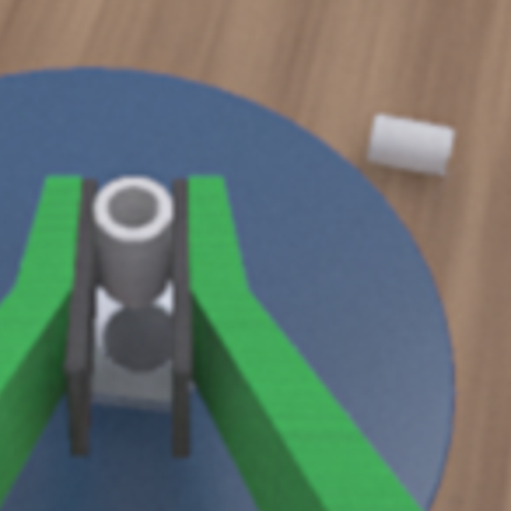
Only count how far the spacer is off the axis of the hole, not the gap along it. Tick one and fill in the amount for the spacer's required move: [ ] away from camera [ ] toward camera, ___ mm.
Toward camera, 1.9 mm

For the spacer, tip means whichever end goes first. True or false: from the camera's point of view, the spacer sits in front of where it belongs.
False

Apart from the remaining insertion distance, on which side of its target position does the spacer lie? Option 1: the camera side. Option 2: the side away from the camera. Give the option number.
2

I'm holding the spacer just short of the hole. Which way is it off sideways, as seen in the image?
Left.

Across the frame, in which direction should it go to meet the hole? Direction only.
right
